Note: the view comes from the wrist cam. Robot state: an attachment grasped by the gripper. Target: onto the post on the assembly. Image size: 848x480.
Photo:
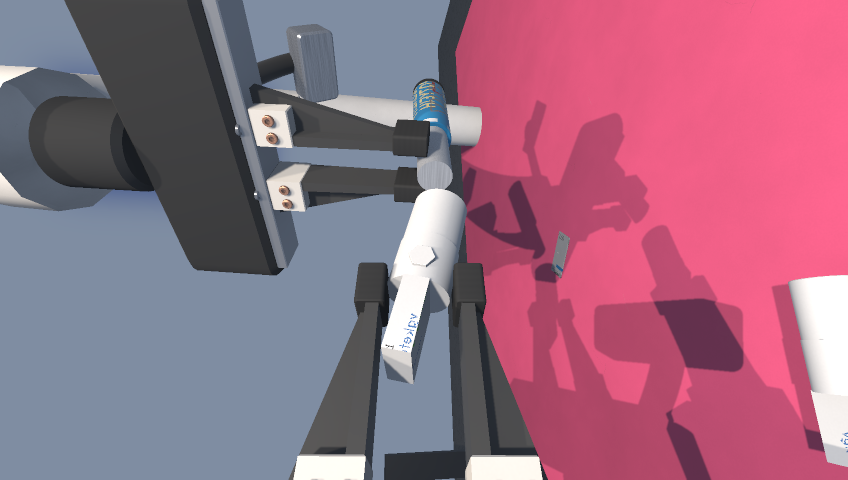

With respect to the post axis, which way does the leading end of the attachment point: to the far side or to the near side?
Near side
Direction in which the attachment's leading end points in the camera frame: [0.21, -0.74, 0.64]
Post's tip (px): (434, 176)
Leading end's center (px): (440, 208)
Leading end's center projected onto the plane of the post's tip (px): (438, 185)
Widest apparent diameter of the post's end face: 35 px
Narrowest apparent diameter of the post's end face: 30 px
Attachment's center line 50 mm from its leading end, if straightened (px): (448, 296)
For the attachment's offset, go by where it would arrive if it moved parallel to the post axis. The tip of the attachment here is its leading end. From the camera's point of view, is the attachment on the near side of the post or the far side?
The far side.
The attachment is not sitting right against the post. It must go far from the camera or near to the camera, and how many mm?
Near to the camera, by 4 mm.
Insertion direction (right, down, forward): [-0.02, -0.64, 0.77]
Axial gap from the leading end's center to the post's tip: 18 mm
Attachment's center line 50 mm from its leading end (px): (414, 307)
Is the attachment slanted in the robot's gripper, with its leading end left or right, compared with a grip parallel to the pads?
Right
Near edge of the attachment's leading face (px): (438, 188)
